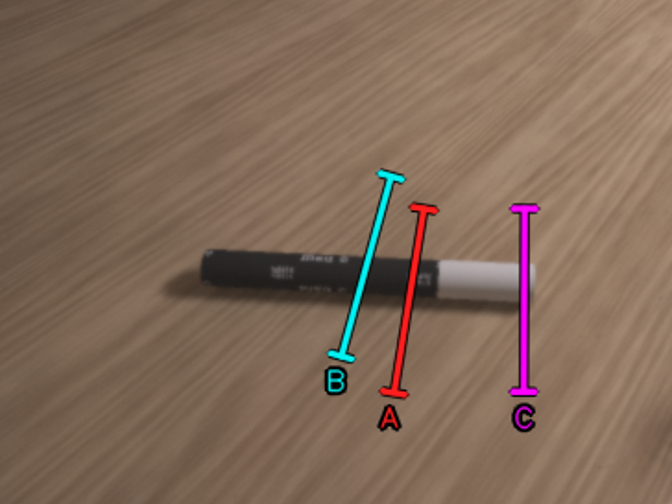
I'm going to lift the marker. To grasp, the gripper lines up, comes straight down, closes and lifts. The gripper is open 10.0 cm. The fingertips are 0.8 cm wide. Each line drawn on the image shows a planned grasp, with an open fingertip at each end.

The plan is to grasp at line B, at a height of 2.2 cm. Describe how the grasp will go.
The fingers miss it, and close on air.
